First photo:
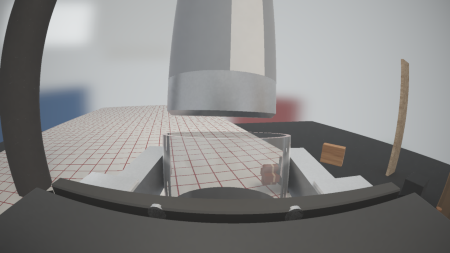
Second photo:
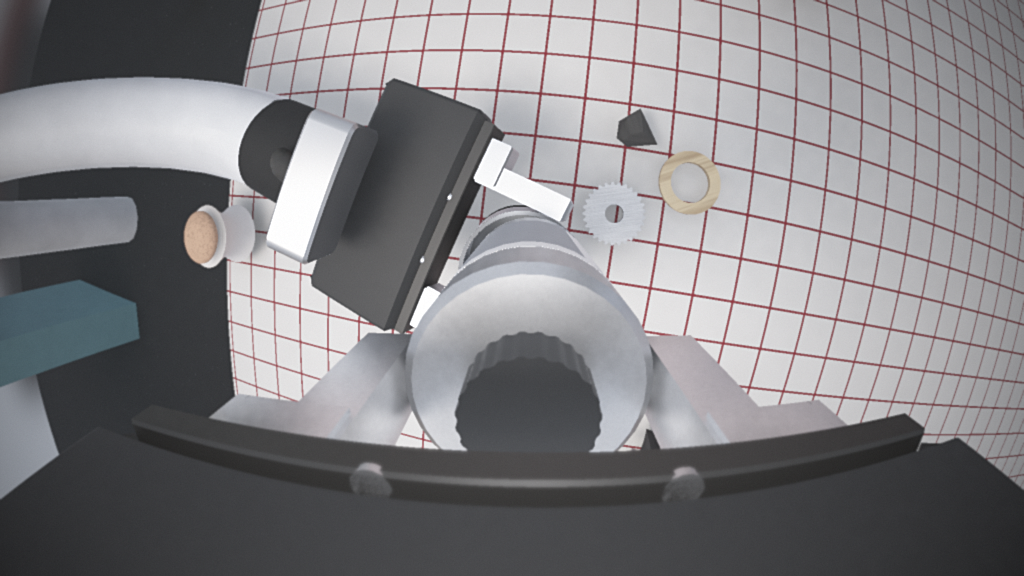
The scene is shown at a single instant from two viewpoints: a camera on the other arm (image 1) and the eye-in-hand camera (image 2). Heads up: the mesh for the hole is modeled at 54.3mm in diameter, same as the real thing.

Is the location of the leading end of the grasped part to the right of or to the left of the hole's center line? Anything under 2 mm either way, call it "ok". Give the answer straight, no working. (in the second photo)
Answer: right

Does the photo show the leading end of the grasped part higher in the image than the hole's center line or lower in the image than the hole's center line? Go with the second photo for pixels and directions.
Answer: higher
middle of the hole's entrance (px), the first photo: [226, 133]
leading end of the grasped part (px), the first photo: [221, 116]
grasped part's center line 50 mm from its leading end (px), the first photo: [224, 20]
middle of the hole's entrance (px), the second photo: [521, 274]
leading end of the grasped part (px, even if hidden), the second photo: [530, 275]
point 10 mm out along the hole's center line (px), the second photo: [522, 279]
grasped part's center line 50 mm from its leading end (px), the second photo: [529, 308]
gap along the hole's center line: 8.1 mm
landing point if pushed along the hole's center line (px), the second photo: [529, 272]
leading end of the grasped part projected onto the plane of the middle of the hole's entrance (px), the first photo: [221, 133]
